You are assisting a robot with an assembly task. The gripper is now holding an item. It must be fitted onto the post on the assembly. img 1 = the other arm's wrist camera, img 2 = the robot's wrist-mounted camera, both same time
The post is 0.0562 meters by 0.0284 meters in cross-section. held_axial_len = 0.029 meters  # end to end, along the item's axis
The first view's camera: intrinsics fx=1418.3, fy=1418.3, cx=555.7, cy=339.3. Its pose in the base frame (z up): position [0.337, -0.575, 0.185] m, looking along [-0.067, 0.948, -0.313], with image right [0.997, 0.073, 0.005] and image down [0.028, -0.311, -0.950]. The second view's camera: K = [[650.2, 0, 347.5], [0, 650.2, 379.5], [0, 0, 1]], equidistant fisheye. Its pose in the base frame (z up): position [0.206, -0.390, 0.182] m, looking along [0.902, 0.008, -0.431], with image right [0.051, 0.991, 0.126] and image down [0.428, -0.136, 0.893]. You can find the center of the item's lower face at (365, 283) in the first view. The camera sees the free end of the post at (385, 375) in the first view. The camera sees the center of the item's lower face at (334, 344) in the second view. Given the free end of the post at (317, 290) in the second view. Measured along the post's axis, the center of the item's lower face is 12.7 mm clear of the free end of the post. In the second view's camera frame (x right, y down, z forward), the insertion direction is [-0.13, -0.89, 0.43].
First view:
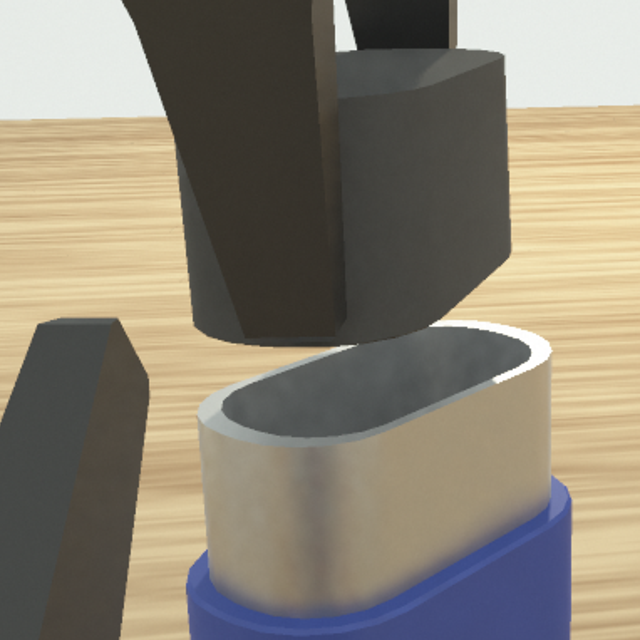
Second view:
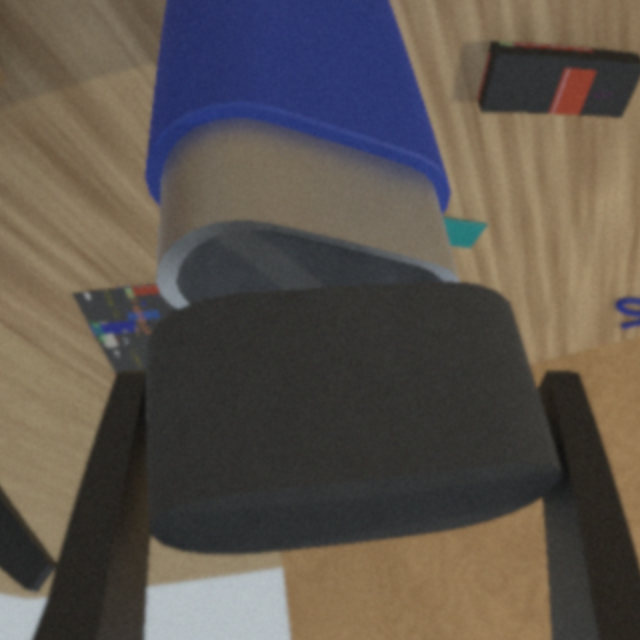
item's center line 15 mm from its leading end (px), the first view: (357, 175)
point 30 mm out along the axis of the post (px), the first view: (378, 161)
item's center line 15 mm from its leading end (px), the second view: (347, 429)
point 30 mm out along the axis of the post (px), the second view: (337, 452)
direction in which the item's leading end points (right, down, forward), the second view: [-0.15, -0.88, 0.46]
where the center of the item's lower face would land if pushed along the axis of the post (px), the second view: (325, 280)
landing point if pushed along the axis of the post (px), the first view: (368, 371)
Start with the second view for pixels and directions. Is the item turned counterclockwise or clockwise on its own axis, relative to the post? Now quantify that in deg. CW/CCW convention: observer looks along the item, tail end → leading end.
23 degrees counterclockwise
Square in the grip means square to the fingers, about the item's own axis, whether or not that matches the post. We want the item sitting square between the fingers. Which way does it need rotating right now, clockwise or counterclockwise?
It needs rotating counterclockwise, by 6°.
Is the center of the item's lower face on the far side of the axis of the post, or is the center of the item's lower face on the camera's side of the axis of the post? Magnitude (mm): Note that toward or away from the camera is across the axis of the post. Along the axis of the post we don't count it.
2.8 mm to the camera's side
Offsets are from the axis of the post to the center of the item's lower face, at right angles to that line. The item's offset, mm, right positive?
1.7 mm
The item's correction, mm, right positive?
-1.7 mm
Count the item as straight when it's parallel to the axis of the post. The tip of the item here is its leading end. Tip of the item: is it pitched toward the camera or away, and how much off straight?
Away, 2°
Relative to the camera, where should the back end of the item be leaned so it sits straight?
Away from the camera
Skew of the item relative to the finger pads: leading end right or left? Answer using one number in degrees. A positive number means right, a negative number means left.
-8
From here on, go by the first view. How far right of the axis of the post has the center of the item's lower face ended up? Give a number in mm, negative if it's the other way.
-2.3
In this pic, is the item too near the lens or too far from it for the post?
Too far
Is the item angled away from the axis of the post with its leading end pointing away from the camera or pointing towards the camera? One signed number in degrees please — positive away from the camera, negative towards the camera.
-2
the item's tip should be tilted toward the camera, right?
no
